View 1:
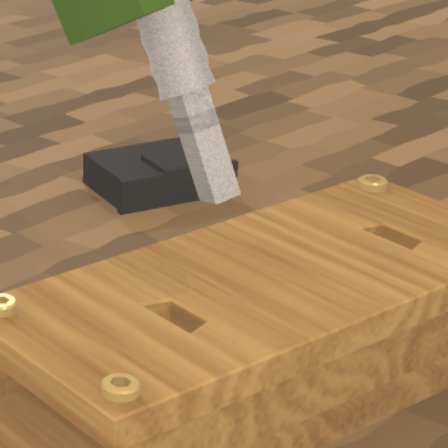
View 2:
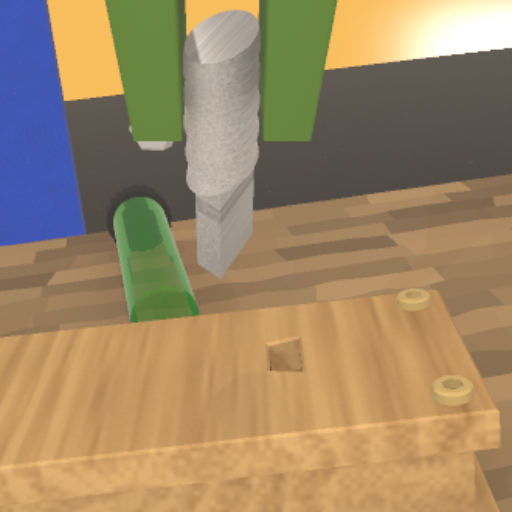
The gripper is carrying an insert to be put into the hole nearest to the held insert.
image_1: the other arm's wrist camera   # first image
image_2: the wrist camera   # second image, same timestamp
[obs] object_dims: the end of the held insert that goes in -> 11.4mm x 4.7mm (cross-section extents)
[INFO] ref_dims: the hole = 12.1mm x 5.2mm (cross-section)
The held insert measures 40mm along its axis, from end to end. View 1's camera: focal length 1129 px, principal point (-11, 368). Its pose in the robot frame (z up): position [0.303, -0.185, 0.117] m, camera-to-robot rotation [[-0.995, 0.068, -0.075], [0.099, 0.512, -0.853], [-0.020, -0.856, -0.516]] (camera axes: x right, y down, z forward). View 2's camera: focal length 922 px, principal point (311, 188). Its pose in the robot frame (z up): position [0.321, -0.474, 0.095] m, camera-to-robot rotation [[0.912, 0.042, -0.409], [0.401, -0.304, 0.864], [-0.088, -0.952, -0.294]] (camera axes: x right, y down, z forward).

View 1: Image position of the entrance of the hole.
(177, 312)
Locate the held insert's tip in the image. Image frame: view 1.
(220, 197)
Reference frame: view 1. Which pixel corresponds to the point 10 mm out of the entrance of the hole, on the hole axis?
(181, 260)
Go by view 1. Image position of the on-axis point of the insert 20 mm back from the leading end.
(184, 81)
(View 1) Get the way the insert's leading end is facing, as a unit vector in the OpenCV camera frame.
[0.34, 0.92, 0.21]
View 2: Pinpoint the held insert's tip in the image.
(223, 251)
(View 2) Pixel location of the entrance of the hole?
(284, 354)
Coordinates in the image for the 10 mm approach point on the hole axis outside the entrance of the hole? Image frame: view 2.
(278, 299)
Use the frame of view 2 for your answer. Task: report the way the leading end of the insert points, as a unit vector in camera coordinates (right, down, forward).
[-0.06, 0.75, 0.66]
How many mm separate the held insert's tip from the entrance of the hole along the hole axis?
19.2 mm
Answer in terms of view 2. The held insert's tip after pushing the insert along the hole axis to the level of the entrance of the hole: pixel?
(237, 360)
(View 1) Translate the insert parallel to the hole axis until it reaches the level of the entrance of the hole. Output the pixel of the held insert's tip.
(211, 300)
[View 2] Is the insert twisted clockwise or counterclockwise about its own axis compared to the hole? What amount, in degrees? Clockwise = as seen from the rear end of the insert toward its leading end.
26.9° clockwise
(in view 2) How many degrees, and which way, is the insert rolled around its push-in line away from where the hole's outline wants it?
26.9° clockwise.
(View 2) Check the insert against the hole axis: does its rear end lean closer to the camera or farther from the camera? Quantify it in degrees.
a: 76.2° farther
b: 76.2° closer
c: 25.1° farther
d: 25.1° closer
d
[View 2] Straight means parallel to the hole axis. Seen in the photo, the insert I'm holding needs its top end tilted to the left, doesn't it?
Yes
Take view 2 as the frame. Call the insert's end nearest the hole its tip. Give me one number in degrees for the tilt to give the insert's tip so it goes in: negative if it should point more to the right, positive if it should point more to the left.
-5.4°
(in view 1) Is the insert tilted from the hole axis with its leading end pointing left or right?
right
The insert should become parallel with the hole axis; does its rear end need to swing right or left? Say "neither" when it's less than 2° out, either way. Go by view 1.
right
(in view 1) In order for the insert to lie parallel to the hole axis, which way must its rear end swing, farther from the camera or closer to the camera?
closer
